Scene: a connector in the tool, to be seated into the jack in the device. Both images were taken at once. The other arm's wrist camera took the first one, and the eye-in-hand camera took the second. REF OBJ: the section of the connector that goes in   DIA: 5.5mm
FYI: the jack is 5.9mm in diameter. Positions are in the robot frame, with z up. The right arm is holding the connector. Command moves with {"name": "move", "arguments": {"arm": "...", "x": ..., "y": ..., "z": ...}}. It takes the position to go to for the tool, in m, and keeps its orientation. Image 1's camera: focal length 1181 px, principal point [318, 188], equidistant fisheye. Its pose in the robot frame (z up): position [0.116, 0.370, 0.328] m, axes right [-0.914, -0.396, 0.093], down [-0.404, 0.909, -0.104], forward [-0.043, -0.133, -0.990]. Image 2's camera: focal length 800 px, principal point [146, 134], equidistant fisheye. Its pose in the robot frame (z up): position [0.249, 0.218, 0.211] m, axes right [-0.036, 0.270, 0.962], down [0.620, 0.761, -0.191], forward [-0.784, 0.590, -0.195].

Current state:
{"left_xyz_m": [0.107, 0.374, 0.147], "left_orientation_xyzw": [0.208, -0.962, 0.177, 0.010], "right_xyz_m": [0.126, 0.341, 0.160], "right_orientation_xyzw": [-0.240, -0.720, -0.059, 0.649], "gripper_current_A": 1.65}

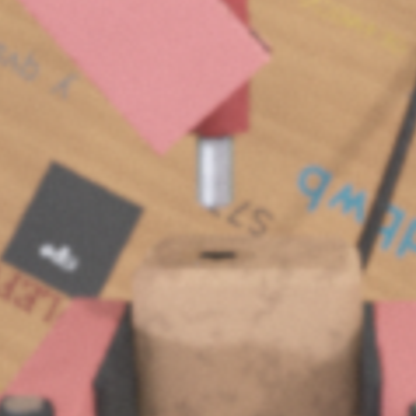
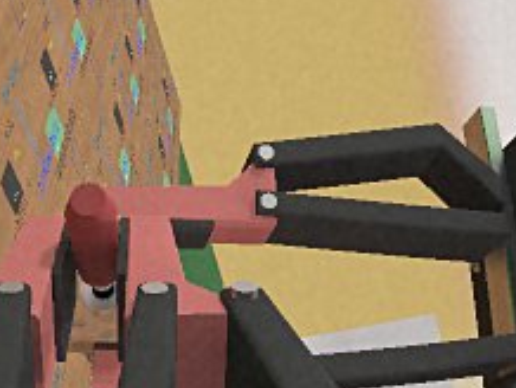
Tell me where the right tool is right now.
[0.126, 0.341, 0.160]
